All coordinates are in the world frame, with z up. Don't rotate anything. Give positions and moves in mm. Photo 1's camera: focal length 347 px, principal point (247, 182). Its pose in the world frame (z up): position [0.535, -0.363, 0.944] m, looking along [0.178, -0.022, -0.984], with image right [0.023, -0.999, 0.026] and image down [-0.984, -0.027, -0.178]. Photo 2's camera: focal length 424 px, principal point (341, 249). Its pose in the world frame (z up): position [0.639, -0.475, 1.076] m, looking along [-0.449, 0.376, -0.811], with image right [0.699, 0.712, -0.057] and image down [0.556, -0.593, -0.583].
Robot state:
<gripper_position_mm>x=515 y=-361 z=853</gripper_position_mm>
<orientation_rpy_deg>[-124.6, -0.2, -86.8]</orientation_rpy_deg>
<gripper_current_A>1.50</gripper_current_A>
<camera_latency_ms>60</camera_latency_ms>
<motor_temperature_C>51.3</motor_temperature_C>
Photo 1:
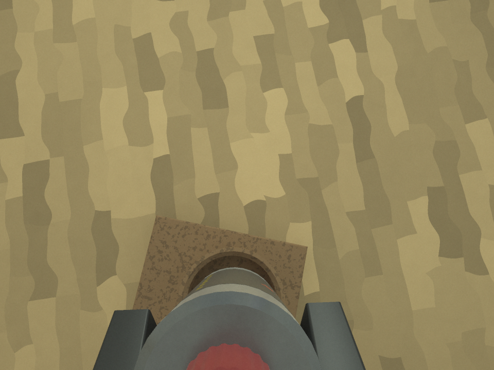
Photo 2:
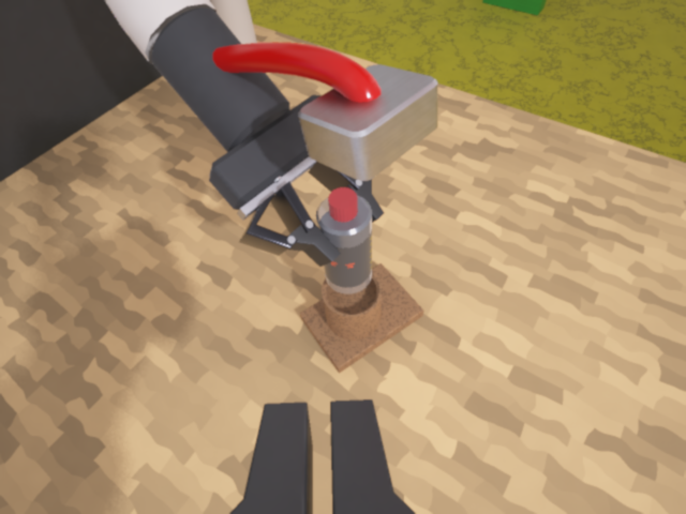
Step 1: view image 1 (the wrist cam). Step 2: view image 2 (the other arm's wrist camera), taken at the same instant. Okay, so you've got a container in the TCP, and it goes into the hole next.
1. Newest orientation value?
[-124.6, -0.2, -86.8]
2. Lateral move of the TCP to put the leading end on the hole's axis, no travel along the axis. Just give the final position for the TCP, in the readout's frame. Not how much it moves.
x=516 y=-360 z=853
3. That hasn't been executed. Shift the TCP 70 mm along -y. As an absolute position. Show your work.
Now at x=515 y=-361 z=853
Move by x=0 y=-70 z=0
x: 515 + 0 = 515
y: -361 - 70 = -431
z: 853 + 0 = 853
Answer: x=515 y=-431 z=853
